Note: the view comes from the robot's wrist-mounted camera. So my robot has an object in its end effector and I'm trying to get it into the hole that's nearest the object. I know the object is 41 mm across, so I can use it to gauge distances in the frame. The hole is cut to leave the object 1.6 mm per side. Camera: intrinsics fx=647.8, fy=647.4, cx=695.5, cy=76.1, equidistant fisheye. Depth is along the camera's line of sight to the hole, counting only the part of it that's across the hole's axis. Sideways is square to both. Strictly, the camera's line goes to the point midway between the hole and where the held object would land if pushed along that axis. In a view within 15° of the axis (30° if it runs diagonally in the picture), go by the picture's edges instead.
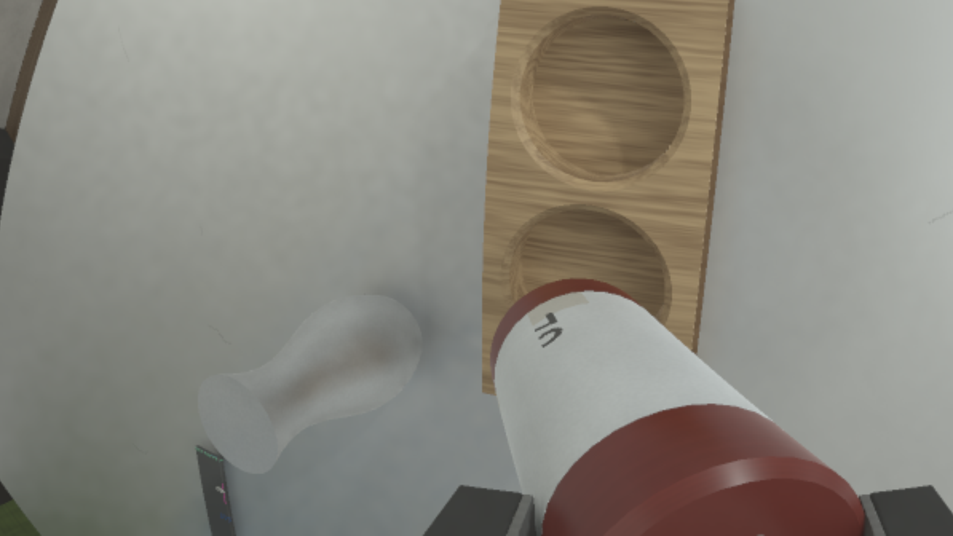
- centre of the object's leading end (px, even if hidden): [573, 356]
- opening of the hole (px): [583, 289]
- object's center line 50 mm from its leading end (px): [636, 456]
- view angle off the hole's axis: 23.8°
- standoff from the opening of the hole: 0.0239 m
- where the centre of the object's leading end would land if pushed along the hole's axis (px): [592, 319]
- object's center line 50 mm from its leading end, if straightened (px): [512, 473]

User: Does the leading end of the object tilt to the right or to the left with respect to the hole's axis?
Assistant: left

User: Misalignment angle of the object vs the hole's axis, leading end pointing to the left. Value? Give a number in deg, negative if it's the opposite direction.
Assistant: 19.8

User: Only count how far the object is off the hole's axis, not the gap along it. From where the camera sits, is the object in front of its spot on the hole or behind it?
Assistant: behind

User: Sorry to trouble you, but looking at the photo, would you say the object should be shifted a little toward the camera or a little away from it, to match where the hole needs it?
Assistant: toward

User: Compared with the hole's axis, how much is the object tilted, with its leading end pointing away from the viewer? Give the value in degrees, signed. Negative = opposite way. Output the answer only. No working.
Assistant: 16.1

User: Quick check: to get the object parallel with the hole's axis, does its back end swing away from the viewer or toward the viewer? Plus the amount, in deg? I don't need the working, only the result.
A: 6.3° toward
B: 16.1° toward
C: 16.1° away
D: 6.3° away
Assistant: C
